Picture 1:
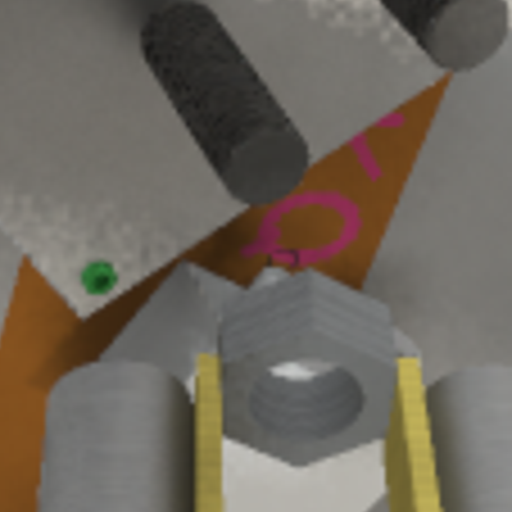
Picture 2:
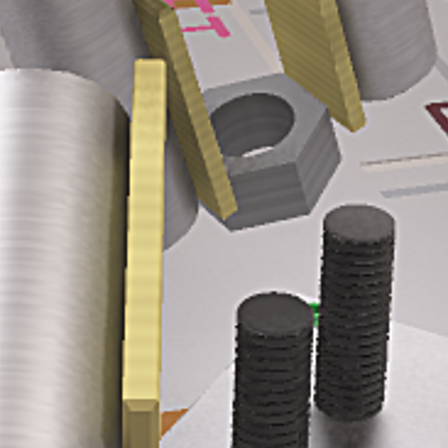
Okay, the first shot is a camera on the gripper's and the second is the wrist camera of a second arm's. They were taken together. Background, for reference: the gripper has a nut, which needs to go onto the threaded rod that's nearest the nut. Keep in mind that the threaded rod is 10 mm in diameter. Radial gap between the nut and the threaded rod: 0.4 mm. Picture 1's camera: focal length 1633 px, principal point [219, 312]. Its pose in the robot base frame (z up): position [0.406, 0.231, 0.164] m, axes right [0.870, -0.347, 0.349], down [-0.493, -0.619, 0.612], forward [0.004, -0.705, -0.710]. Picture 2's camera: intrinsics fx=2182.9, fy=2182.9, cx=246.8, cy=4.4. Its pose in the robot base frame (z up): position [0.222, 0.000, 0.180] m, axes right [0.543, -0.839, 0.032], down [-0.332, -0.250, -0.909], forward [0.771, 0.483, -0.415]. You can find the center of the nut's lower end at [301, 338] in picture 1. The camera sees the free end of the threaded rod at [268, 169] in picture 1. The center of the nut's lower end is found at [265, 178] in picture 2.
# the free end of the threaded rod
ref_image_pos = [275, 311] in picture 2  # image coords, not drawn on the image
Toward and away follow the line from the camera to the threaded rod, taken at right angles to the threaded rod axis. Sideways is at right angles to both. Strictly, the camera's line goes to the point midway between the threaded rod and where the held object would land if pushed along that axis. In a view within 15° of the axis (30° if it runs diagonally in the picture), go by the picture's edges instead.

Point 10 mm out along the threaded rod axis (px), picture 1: [305, 223]
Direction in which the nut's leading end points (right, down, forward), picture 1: [-0.01, -0.68, 0.73]
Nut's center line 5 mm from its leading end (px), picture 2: [255, 147]
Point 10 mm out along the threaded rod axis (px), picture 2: [278, 241]
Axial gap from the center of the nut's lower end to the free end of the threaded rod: 22.0 mm
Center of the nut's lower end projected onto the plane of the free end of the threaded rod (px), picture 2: [258, 338]
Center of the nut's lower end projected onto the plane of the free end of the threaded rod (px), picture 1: [221, 209]
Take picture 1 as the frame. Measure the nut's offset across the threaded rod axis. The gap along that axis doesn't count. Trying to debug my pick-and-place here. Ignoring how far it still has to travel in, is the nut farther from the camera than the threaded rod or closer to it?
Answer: Farther
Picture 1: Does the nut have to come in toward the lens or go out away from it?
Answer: in
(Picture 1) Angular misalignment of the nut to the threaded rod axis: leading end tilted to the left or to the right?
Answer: Right
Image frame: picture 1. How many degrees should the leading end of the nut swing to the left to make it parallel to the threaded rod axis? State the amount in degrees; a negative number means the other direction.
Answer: 18
